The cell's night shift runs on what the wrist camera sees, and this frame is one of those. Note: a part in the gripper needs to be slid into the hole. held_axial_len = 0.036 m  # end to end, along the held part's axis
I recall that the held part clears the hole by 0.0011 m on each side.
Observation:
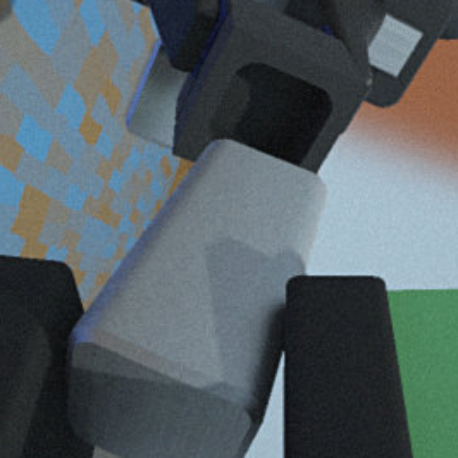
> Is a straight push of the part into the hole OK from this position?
Not yet. Tilt the part's tail end 17.6 degrees right and 8.2 degrees farther from the camera, pivoting on its tip. Roll it 8.9 degrees clockwise, as seen from its tail end. Shift the part 4.2 mm right and 3.2 mm farther from the camera. Then guide it straight in.

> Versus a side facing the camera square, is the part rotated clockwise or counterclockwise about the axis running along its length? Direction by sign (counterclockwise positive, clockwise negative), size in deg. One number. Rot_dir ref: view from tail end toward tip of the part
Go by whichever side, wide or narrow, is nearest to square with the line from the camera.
5.0

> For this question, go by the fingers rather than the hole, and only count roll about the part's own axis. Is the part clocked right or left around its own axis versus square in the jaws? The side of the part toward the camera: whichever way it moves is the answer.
right

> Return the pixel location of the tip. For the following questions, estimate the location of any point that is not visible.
(254, 205)

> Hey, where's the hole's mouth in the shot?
(269, 121)

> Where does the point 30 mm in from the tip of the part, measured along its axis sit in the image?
(173, 374)

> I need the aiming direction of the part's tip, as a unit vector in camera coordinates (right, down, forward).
[0.14, -0.37, 0.92]

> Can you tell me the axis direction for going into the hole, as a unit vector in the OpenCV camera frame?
[-0.18, -0.46, 0.87]

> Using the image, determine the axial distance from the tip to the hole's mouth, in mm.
27.5 mm

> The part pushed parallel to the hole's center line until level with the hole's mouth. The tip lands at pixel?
(241, 108)
